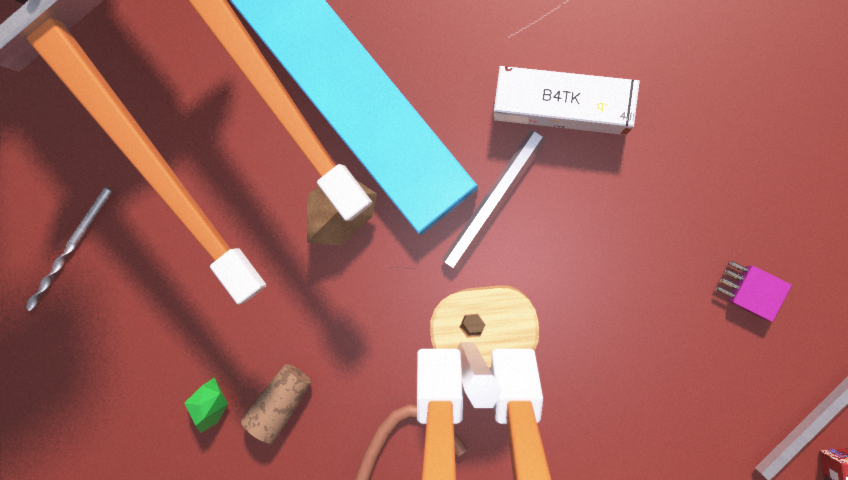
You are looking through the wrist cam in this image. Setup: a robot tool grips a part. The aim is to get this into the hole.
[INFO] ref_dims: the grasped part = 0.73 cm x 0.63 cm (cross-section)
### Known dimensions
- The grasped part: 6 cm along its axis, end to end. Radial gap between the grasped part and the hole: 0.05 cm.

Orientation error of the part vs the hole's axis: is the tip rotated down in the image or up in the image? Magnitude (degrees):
Up, 1 degree

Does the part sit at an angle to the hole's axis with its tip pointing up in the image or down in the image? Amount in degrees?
Up, 1 degree

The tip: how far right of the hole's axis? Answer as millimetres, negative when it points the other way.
+0.4

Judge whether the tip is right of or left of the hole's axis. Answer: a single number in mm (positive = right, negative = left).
+0.4

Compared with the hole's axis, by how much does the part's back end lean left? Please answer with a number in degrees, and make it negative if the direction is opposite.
-6

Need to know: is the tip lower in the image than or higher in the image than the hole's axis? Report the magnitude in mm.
Lower, 4.3 mm

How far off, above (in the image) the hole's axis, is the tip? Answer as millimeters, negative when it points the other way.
-4.3

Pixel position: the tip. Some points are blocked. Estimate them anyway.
[467, 353]

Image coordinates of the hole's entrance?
[472, 326]

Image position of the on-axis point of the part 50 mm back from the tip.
[480, 383]

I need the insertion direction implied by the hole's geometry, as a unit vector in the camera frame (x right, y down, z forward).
[0.10, 0.04, 0.99]

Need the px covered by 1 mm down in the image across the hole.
3.1

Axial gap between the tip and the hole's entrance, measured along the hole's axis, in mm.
Unclear from nearly end-on: probably 36 to 63 mm. A look from the side would settle it.

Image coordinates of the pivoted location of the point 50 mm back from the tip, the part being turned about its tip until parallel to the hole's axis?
[455, 378]

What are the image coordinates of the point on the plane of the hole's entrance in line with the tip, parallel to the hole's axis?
[473, 339]
